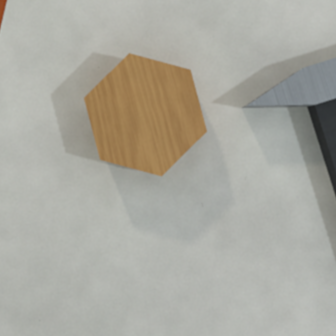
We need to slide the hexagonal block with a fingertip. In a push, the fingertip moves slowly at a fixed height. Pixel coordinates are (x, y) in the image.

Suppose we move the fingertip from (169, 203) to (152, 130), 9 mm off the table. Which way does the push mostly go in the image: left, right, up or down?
up

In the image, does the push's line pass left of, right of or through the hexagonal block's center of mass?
Through it

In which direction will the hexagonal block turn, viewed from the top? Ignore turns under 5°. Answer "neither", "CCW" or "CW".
neither
